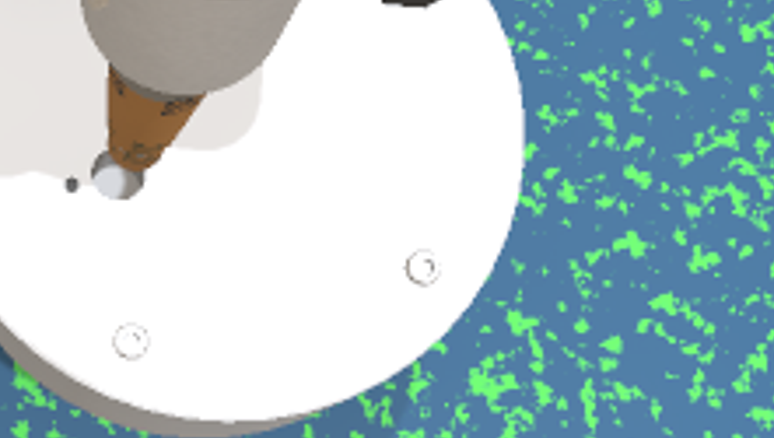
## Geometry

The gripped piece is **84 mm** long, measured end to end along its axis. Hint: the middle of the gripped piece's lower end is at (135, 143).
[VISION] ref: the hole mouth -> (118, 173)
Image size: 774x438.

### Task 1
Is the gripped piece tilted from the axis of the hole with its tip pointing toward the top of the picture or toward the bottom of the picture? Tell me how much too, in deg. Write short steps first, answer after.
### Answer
Tip at (135, 143)
50 mm back along its center line: (176, 20)
If it were straight, that would be at (169, 10)
The difference has a component of 9.7 px toward the bottom of the picture
At about 10.62 px/mm, that's 9.7 / 10.62 = 0.9 mm
Its upper end leans asin(0.9 / 50) = 1° that way, so its tip points toward the top of the picture
Final answer: up, 1°

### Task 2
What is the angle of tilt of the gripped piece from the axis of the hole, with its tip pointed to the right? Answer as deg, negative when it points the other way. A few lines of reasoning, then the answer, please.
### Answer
Tip at (135, 143)
50 mm back along its center line: (176, 20)
If it were straight, that would be at (169, 10)
The difference has a component of 6.2 px to the right
At about 11.15 px/mm, that's 6.2 / 11.15 = 0.6 mm
Its upper end leans asin(0.6 / 50) = 1° that way, so its tip points to the left
Final answer: -1

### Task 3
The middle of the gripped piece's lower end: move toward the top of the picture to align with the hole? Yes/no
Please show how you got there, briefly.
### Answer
Tip at (135, 143), hole at (118, 173)
Gap along the axis ≈ 23.5 mm
Pushed straight in, it lands at (125, 185)
Its miss has a component of 11.7 px toward the bottom of the picture
Scale that way ≈ 7.24 px/mm
Offset = 11.7 / 7.24 = 1.6 mm
Final answer: yes

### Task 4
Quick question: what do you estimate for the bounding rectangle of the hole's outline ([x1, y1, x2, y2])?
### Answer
[91, 147, 145, 200]

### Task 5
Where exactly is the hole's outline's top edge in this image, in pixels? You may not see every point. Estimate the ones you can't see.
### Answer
(118, 147)

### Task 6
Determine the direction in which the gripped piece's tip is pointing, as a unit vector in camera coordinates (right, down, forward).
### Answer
[0.00, 0.21, 0.98]

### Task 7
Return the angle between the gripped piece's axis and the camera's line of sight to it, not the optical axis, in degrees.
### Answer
13°

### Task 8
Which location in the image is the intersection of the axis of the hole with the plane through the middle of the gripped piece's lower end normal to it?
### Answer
(128, 130)

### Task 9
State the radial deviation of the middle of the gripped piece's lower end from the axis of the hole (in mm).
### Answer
1.8 mm

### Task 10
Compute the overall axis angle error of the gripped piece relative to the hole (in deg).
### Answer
1°
